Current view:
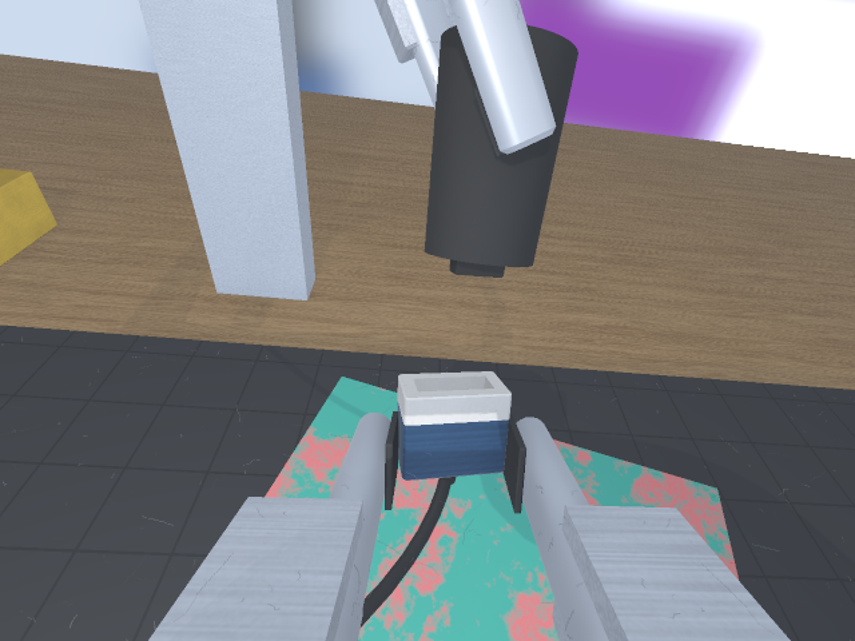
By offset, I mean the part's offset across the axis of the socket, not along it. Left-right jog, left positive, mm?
5 mm
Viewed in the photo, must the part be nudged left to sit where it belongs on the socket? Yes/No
Yes
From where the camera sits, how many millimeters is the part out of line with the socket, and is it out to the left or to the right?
5 mm, to the right
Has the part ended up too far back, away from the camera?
Yes
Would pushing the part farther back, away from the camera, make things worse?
Yes
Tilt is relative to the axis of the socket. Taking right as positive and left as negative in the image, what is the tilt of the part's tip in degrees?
-4.0°
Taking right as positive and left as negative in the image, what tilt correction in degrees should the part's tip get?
4.0°
